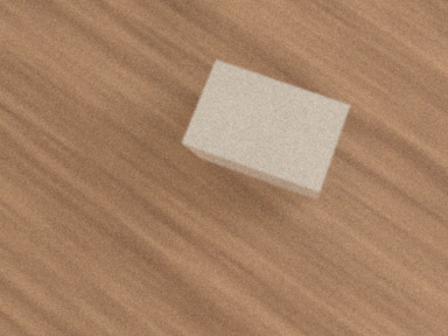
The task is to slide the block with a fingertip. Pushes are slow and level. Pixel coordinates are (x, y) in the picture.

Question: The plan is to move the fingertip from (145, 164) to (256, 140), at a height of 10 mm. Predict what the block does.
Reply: It slides along with almost no turn.
